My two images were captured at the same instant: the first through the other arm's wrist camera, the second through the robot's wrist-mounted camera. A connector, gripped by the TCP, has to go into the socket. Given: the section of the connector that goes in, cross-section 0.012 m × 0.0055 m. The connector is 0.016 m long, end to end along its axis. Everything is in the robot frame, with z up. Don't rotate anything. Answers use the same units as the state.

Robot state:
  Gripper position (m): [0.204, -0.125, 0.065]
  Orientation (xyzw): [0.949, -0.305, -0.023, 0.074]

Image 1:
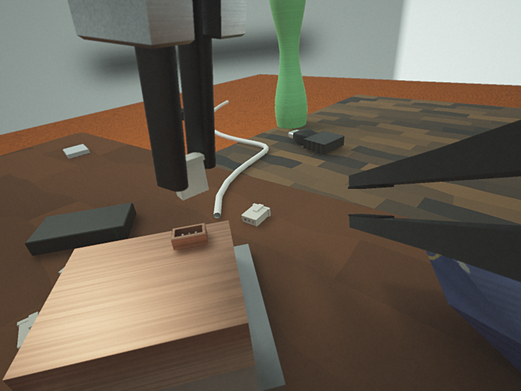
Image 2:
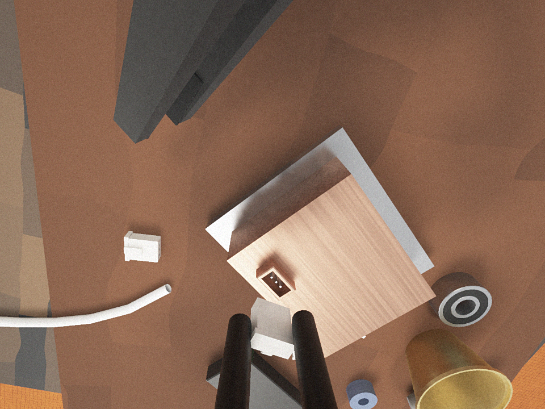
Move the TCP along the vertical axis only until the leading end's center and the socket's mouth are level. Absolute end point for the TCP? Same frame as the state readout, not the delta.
[0.204, -0.125, 0.046]
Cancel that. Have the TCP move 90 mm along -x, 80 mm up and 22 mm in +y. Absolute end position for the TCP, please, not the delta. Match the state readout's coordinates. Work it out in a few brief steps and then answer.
Now at [0.204, -0.125, 0.065]
Move by [-0.090, 0.022, 0.080]
x: 0.204 - 0.090 = 0.114
y: -0.125 + 0.022 = -0.103
z: 0.065 + 0.080 = 0.145
=> [0.114, -0.103, 0.145]
